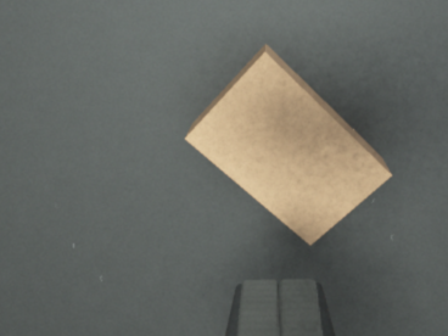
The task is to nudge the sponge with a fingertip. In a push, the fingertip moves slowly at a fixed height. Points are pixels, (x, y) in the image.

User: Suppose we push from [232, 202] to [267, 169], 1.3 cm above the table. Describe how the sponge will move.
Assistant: It slides along with almost no turn.
